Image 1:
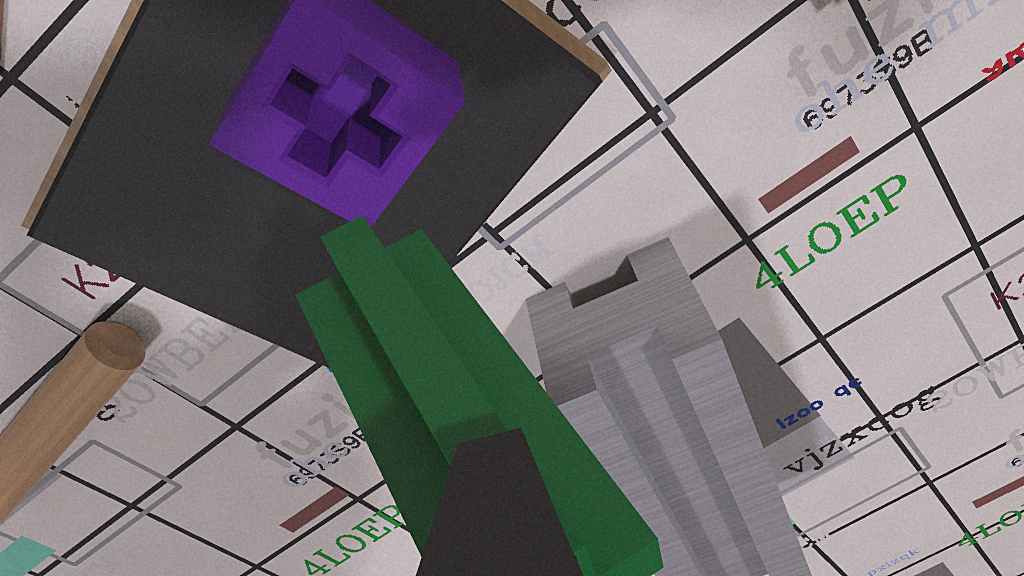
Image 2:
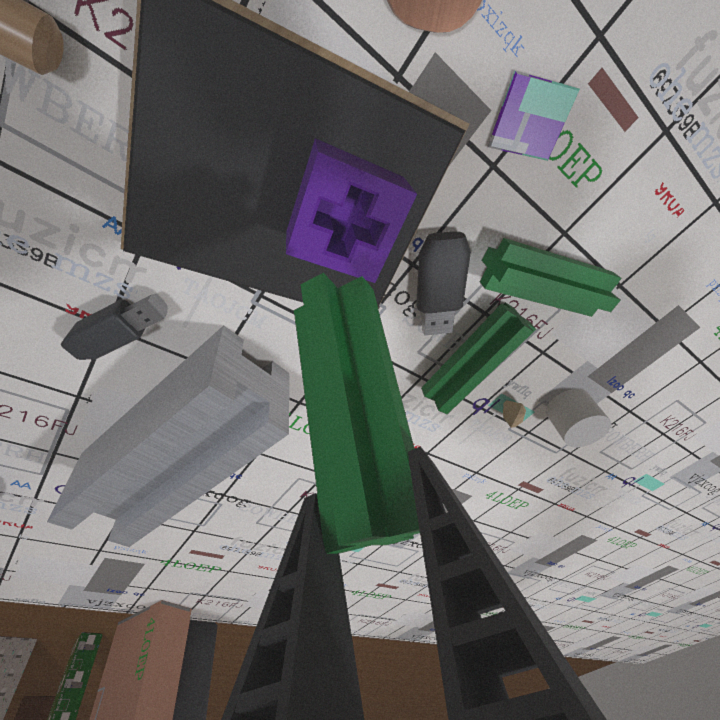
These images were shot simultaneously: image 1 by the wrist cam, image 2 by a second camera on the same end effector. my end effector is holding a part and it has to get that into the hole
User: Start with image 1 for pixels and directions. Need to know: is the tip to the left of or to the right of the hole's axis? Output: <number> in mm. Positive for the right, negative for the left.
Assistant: 6

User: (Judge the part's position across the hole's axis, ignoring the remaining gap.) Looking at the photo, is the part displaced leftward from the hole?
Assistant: No

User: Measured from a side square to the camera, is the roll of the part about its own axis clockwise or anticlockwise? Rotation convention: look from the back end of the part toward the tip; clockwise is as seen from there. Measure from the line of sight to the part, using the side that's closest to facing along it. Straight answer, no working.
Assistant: Clockwise

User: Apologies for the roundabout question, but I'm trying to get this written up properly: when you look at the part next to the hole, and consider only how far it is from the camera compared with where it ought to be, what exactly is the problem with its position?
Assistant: It's too far from the camera

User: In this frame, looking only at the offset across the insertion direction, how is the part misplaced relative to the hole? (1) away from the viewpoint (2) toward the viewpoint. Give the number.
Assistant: 1

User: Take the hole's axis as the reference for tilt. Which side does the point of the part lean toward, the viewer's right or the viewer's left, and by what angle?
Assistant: The viewer's left, 20.7°

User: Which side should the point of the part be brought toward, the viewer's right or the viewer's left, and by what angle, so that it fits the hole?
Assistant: The viewer's right, 20.7°
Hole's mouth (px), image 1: (337, 123)
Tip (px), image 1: (367, 276)
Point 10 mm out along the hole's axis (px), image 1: (333, 153)
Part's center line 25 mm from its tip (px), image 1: (445, 403)
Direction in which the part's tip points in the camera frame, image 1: [-0.46, -0.56, 0.69]
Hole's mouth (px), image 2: (349, 224)
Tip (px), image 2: (333, 300)
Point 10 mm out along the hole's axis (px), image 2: (354, 238)
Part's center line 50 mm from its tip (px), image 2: (378, 532)
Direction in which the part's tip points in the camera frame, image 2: [-0.18, -0.85, 0.49]
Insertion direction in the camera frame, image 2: [-0.13, -0.63, 0.77]
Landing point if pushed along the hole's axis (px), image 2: (325, 248)
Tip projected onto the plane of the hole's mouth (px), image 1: (372, 171)

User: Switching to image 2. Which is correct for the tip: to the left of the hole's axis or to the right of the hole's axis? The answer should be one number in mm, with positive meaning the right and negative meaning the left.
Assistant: -8

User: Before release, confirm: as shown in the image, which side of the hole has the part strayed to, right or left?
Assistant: Left

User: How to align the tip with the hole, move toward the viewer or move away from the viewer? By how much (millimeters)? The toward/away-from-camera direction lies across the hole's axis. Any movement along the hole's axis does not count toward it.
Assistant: Toward, 5 mm

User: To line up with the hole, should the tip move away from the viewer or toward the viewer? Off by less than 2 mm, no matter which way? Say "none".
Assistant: Toward
